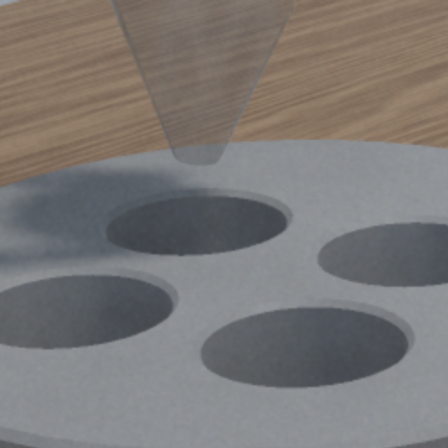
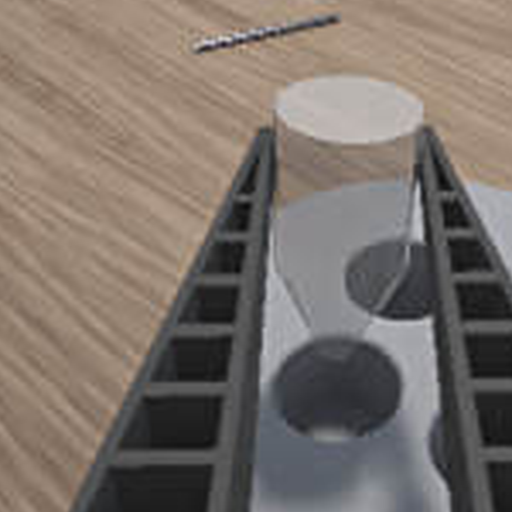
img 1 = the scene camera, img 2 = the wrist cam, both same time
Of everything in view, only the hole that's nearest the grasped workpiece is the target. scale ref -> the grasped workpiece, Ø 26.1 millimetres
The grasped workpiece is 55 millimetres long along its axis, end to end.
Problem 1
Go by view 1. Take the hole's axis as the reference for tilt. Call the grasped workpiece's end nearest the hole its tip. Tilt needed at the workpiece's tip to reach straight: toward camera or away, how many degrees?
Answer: Toward, 4°
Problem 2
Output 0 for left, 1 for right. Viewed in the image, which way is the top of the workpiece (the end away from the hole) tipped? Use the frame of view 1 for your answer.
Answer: 1
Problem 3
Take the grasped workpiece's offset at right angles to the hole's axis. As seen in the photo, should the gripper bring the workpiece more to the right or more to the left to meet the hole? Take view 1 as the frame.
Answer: It should bring it more to the left.
